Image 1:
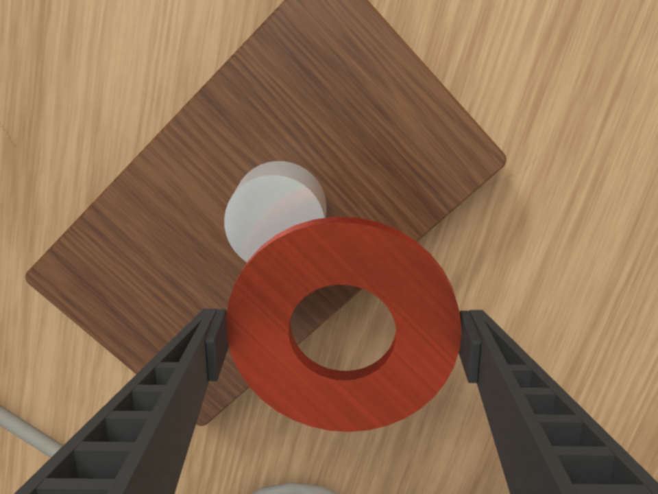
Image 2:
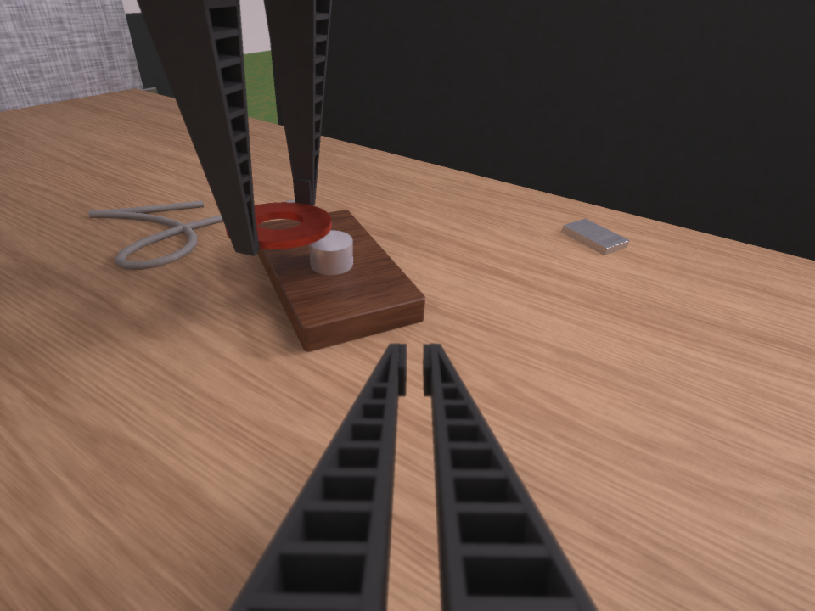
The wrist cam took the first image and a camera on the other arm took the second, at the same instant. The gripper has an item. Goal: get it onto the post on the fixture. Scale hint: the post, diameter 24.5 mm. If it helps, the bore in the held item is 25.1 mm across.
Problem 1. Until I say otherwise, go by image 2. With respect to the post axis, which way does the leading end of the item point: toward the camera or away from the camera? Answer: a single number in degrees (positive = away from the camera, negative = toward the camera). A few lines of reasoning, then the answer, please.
If it were straight, the item would be seen about 63° from end-on
It's seen about 67° from end-on
Its tail end leans 67 - 63 = 4° away from the camera, so its leading end points toward the camera
So: -4
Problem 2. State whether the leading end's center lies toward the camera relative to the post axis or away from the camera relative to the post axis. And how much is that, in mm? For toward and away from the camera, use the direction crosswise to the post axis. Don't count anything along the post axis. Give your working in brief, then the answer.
Image 2: leading end at [279, 227], post at [330, 240]
Image 1: leading end at [343, 325], post at [274, 224]
Let g be the gap along the axis, d the offset away from image 2's camera, and s the offset to the right in image 2
s ≈ -26.8 mm
In image 2 it looks 7.3 mm out along the axis: 0.88 g + 0.47 d + 0.03 s = 7.3
In image 1 it looks 22.7 mm across the axis (right is positive): -0.68 d - 0.74 s = 22.7
Solving: g = 11.5 mm, d = -4.2 mm
So: toward, 4.2 mm
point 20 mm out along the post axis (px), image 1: [265, 252]
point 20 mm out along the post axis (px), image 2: [329, 207]
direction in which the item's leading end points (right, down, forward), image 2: [-0.04, 0.86, 0.52]
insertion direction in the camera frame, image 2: [-0.05, 0.82, 0.57]
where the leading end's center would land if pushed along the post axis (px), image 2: [282, 246]
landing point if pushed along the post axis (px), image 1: [343, 304]
